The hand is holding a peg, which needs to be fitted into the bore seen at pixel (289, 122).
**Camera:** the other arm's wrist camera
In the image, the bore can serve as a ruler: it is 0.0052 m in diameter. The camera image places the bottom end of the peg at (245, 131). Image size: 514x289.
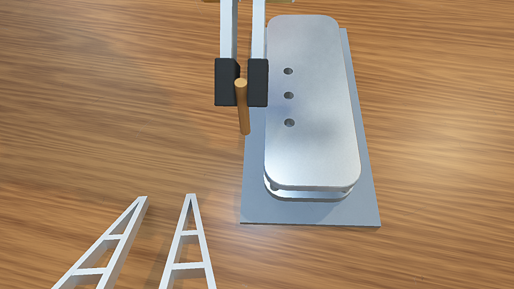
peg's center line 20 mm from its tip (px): (242, 103)
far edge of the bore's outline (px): (289, 118)
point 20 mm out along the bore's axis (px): (292, 96)
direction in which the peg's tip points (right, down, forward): [0.02, 0.53, 0.85]
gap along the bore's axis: 8 mm
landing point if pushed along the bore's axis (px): (246, 140)
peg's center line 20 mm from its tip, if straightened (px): (242, 103)
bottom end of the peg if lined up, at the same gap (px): (290, 112)
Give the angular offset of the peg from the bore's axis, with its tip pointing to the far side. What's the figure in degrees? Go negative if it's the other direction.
0
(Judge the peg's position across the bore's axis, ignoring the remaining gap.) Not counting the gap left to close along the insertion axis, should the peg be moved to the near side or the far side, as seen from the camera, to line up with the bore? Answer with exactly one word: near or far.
far
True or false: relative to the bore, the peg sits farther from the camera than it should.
False
